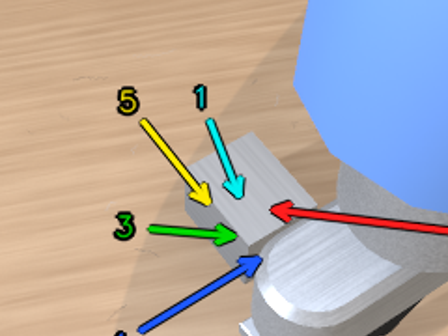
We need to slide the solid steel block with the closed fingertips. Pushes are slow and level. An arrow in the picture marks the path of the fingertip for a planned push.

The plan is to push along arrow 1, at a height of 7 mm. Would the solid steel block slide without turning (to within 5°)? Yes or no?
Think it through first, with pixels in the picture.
The push goes from (209, 121) to (239, 195).
In the picture, it goes mostly down.
The center of mass is at (248, 207). Projected to the push's height, it's at (247, 217).
The push's line passes through the center of mass.
Pushing down, through the center of mass, slides it with almost no turn.
Answer: Yes
